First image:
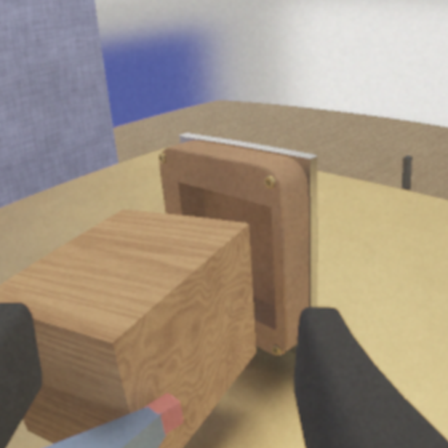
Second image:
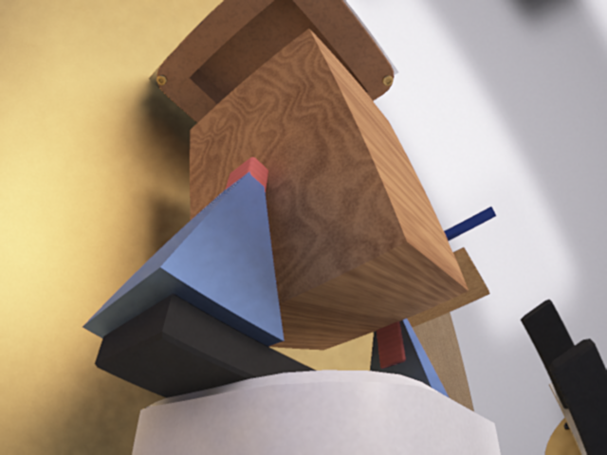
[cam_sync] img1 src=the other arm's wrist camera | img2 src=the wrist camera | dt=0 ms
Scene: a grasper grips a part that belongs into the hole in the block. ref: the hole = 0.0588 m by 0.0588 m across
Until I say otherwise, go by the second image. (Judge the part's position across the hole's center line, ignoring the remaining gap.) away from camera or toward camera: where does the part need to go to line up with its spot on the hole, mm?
toward camera, 5 mm
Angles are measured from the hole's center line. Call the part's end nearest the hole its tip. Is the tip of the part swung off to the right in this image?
No.
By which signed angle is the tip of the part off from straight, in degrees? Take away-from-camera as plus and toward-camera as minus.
-12°
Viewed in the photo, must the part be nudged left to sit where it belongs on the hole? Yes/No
Yes
